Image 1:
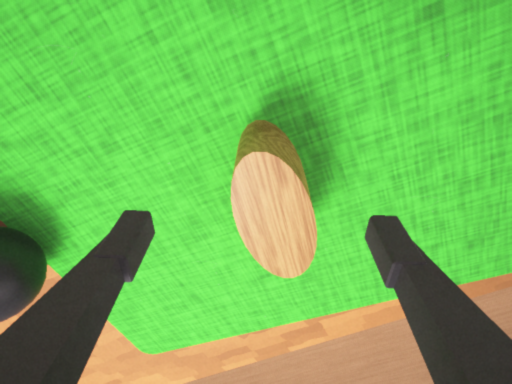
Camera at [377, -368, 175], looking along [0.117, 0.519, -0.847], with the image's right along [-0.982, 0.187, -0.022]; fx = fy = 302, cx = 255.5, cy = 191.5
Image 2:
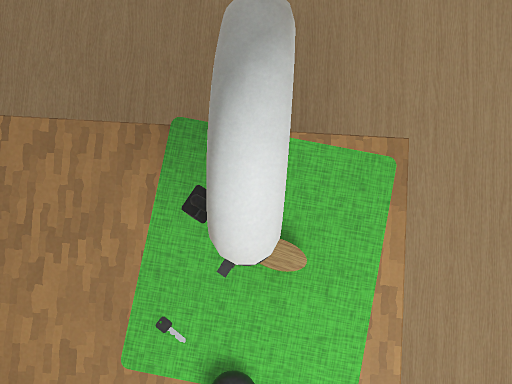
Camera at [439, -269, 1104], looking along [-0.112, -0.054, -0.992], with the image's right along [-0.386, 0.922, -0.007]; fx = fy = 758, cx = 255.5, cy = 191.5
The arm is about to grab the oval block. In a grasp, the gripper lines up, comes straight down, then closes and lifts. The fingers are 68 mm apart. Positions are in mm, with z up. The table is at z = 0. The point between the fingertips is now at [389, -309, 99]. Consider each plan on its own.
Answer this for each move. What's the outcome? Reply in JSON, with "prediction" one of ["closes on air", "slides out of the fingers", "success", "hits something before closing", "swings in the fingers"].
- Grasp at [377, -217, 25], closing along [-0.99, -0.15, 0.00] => {"prediction": "closes on air"}
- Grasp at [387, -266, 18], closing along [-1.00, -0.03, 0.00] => {"prediction": "success"}
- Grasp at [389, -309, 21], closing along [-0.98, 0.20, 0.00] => {"prediction": "slides out of the fingers"}
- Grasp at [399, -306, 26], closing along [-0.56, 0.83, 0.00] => {"prediction": "hits something before closing"}
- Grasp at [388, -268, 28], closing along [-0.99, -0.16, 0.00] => {"prediction": "success"}
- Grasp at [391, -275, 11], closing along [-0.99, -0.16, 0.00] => {"prediction": "success"}
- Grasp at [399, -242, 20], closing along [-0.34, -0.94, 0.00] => {"prediction": "hits something before closing"}
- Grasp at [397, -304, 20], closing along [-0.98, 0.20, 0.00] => {"prediction": "slides out of the fingers"}
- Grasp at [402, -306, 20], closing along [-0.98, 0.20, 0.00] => {"prediction": "slides out of the fingers"}
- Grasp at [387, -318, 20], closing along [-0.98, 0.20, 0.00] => {"prediction": "closes on air"}
